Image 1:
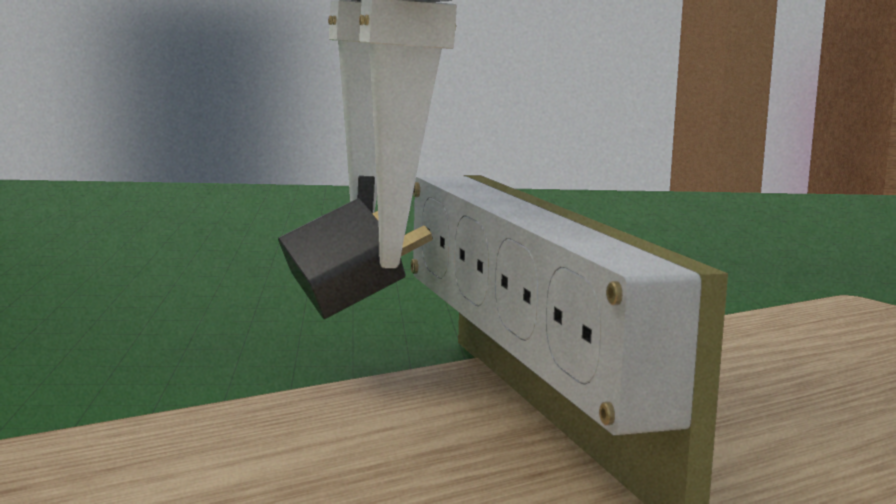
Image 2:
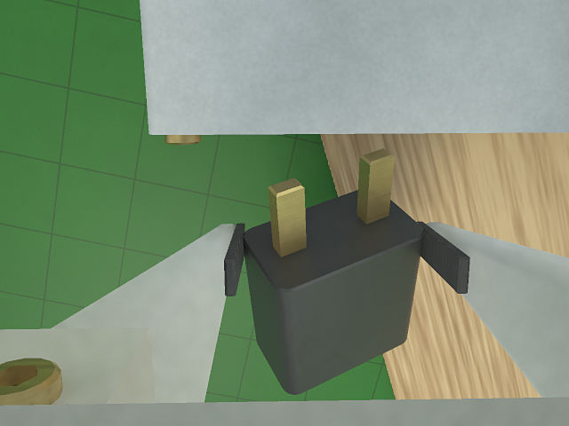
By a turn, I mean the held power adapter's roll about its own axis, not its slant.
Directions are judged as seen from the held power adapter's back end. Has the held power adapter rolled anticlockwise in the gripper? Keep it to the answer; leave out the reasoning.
No
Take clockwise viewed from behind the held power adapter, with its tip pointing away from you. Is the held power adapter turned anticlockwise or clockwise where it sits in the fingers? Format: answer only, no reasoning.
Clockwise
